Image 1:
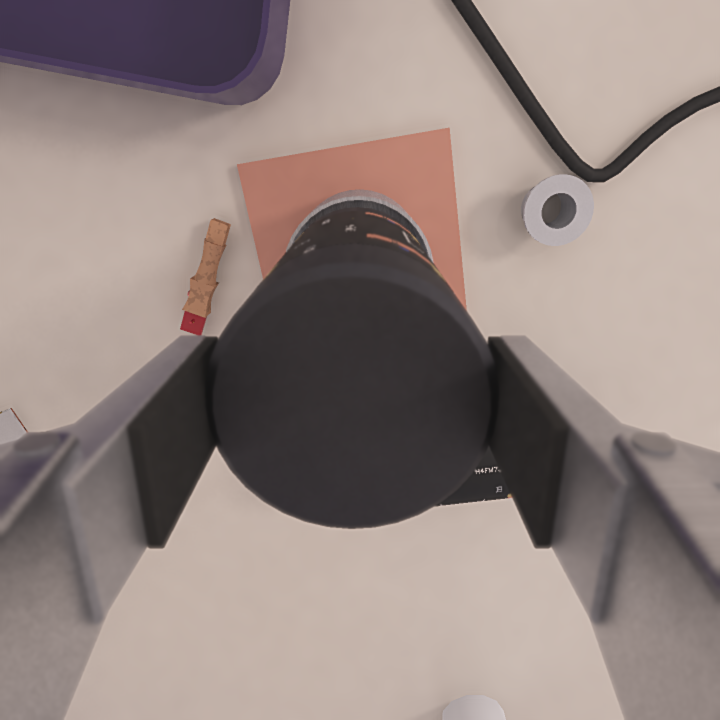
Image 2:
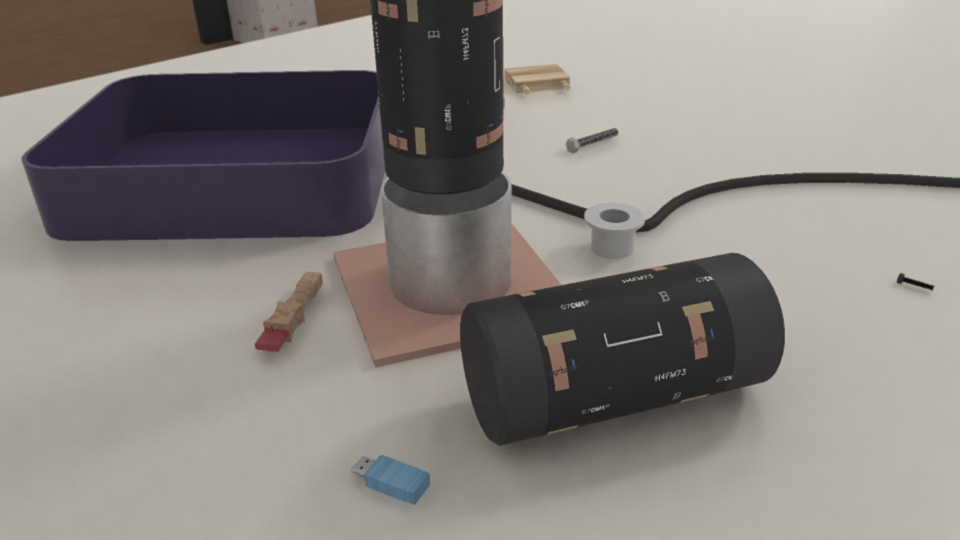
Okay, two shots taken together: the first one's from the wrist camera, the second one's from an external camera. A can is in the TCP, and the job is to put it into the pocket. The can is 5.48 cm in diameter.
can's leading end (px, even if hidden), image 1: [357, 279]
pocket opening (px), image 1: [358, 274]
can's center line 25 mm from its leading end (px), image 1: [356, 294]
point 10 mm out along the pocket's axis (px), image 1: [358, 280]
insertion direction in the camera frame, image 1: [0.00, -0.35, 0.94]
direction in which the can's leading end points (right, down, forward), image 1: [0.00, -0.35, 0.94]
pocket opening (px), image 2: [446, 185]
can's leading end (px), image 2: [444, 170]
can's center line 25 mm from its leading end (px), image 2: [442, 119]
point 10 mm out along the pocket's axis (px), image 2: [445, 165]
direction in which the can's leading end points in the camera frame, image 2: [0.02, 0.85, 0.52]
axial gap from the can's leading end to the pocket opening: 7.7 mm
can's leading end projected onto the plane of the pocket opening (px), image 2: [445, 185]
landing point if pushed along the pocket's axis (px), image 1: [357, 275]

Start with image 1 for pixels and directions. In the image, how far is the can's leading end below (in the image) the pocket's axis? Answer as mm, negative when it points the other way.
0.1
